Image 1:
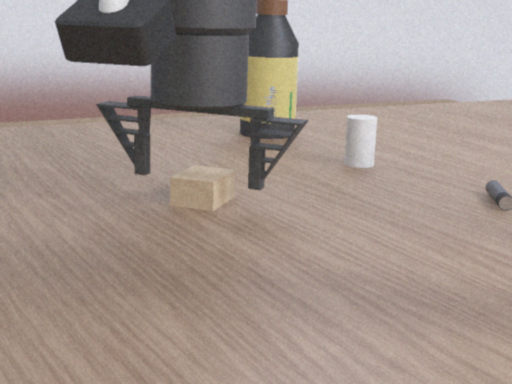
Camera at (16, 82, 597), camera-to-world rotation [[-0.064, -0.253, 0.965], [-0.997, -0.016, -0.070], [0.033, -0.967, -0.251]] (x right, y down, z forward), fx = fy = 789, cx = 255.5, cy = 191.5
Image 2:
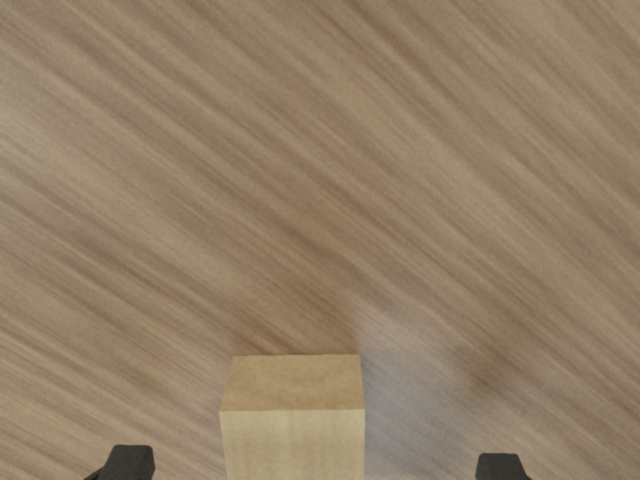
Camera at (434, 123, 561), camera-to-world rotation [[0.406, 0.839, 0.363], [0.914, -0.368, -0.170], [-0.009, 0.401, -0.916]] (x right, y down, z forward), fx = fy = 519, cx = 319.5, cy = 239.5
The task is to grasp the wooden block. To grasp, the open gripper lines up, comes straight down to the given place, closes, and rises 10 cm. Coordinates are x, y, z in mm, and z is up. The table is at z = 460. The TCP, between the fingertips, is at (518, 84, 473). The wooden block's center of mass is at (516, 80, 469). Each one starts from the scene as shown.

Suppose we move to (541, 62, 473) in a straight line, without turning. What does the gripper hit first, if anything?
Nothing

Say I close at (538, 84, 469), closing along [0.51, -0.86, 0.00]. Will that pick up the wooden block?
No

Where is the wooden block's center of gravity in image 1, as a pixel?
(203, 187)

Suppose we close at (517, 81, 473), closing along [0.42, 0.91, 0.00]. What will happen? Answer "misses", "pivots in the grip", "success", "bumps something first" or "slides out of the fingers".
success

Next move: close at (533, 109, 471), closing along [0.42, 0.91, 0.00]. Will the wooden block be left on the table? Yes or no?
Yes

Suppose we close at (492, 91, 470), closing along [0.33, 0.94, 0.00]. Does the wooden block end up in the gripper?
No

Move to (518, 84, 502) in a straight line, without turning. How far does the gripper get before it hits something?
All the way

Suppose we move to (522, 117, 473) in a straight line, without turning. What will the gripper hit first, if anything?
The wooden block

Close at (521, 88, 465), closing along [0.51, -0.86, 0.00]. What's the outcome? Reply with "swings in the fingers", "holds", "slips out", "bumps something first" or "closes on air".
slips out

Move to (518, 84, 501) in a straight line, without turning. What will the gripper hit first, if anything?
Nothing

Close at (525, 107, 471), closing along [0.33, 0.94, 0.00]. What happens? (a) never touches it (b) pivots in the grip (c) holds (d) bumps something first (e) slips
d

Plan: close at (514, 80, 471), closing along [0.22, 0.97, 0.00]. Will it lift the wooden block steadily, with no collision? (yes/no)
yes

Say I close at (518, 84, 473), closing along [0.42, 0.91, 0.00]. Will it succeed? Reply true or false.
true

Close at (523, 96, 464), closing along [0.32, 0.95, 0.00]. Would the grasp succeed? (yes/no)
yes

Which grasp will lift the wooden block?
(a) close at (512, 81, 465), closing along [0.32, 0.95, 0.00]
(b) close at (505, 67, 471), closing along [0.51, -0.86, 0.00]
(a)
